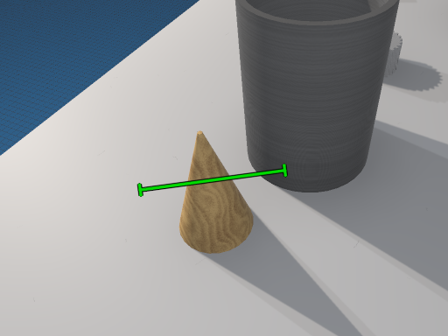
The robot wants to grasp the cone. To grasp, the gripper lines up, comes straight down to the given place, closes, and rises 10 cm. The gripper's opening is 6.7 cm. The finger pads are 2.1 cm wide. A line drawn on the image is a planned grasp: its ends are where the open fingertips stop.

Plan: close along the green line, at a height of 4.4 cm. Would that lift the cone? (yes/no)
yes
